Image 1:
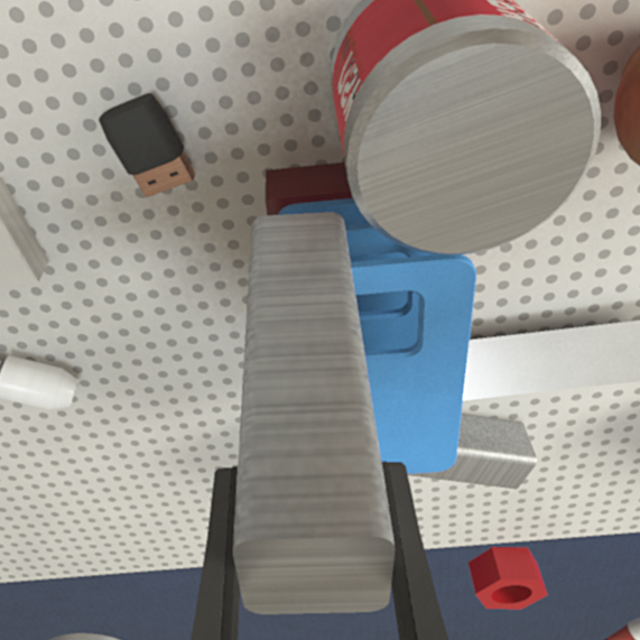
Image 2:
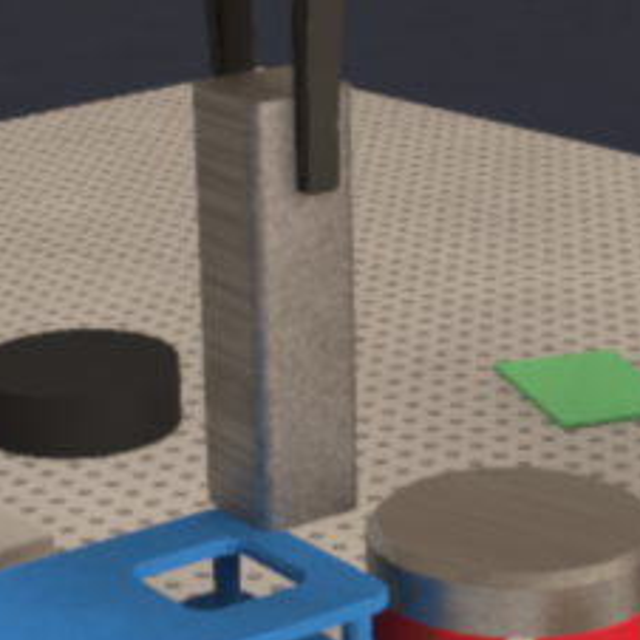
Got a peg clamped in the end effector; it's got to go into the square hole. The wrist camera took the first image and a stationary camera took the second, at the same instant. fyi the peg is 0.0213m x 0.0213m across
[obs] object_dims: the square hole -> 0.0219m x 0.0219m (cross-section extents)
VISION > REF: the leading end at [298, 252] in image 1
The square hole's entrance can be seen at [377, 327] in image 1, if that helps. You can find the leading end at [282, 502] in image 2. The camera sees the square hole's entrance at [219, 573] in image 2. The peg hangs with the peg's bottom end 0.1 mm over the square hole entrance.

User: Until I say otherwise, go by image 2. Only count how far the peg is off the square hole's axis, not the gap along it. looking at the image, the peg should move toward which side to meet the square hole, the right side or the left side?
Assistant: the left side
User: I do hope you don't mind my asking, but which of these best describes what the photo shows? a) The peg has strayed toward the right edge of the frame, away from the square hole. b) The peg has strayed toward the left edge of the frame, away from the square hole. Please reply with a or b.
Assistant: a
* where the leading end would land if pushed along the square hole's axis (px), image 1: [298, 252]
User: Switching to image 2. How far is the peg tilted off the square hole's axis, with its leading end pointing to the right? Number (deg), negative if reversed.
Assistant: 0.0
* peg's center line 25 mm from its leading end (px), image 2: [278, 372]
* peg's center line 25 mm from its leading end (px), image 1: [302, 324]
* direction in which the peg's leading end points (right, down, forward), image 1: [0.01, -0.62, 0.78]
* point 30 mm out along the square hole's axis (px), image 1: [394, 420]
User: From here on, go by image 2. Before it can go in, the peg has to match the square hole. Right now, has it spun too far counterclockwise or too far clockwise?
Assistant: clockwise
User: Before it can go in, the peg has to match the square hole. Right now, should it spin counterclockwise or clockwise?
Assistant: counterclockwise
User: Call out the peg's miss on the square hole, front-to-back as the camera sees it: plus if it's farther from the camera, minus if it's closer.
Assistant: +29.9 mm
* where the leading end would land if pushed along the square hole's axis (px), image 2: [282, 503]
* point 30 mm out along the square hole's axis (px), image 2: [212, 407]
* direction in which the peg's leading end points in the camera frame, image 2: [0.05, 0.95, 0.31]
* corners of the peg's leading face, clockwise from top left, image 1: [249, 216], [344, 211], [344, 285], [257, 289]
